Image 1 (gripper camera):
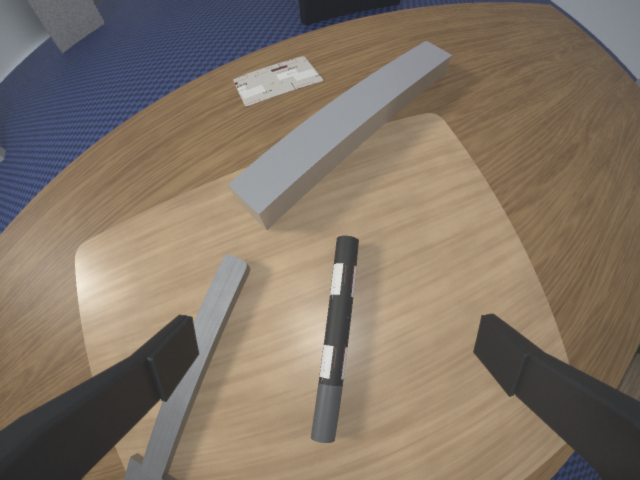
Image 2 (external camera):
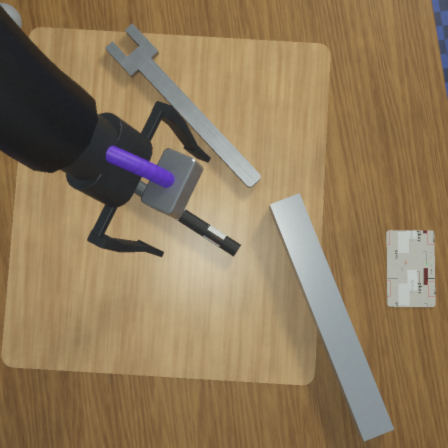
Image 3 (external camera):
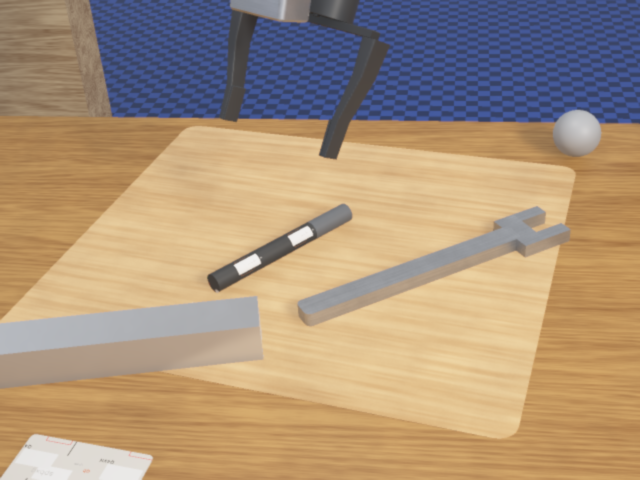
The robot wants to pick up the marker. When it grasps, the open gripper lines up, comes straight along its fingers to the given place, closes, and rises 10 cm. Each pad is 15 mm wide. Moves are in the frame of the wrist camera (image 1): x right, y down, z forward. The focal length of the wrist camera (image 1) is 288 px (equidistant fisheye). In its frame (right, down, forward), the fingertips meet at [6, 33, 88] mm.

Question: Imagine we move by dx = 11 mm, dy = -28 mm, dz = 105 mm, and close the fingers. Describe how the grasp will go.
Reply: It slips out of the fingers as they lift.
